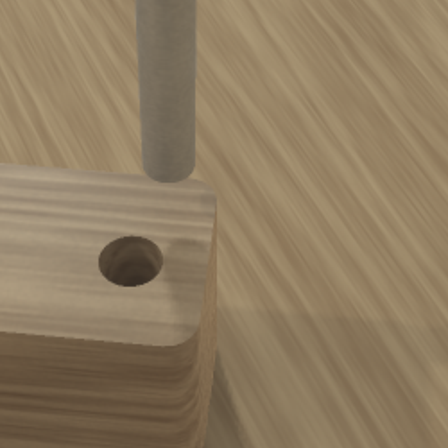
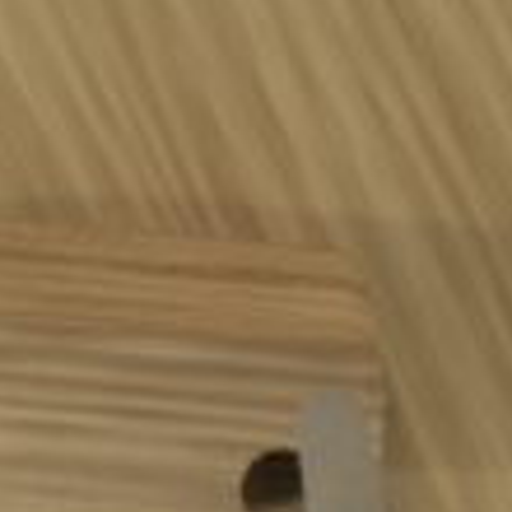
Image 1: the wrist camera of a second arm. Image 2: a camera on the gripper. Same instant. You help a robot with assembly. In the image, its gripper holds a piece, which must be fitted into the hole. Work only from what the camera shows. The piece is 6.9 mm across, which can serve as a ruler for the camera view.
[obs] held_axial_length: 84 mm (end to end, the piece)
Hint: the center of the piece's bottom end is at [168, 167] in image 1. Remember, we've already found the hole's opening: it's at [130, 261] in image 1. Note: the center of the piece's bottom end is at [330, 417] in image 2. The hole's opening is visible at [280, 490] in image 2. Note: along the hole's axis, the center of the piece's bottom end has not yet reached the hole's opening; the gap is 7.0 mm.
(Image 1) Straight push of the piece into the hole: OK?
No. Move the piece 5.8 mm to the left and 9.6 mm toward the viewer. Then push it straight in.
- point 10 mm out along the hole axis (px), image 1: [126, 210]
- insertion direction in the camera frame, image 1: [0.01, 0.62, 0.79]
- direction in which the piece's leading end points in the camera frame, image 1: [-0.01, 0.62, 0.79]
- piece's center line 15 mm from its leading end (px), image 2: [341, 484]
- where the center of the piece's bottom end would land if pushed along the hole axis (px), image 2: [327, 391]
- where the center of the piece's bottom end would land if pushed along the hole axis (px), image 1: [170, 202]
